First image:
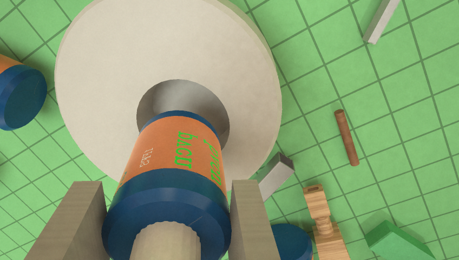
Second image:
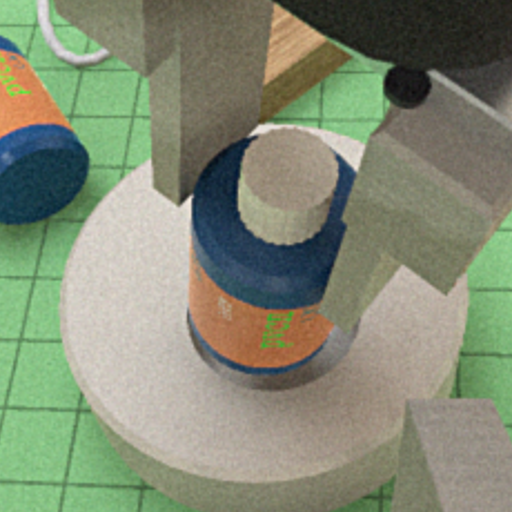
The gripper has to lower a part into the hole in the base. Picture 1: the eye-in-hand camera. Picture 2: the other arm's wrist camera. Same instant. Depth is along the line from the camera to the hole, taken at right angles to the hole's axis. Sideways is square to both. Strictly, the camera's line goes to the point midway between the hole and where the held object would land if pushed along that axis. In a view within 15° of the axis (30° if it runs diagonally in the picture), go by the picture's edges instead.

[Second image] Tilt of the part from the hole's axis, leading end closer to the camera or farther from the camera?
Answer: Farther
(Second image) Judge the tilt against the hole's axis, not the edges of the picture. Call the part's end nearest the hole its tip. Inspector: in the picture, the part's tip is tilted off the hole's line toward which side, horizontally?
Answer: Left
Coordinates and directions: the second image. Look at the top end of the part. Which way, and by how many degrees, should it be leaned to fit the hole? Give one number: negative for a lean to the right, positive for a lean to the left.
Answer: +8°
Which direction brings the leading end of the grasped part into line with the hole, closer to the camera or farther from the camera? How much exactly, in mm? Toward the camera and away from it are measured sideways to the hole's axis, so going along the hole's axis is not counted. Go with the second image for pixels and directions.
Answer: 3.7 mm farther
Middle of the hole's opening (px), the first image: (182, 125)
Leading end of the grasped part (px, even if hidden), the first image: (179, 145)
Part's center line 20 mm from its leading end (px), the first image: (175, 176)
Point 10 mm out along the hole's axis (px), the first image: (176, 137)
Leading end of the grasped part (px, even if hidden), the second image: (261, 308)
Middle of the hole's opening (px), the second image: (273, 310)
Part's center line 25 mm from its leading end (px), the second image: (271, 258)
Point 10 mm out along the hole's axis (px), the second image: (270, 287)
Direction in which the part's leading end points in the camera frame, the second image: [-0.10, 0.45, 0.89]
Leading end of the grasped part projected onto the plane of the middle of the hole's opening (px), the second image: (264, 326)
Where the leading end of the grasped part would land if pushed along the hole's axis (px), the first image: (184, 135)
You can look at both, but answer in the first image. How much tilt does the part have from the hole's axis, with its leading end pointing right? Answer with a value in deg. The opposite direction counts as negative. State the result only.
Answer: -10
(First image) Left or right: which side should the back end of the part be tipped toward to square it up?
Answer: Left
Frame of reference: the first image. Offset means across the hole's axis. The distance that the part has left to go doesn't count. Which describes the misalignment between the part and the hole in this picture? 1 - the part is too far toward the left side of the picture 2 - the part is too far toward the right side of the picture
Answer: 2
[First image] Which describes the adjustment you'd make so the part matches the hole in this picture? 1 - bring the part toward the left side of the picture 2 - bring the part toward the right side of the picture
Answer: 1
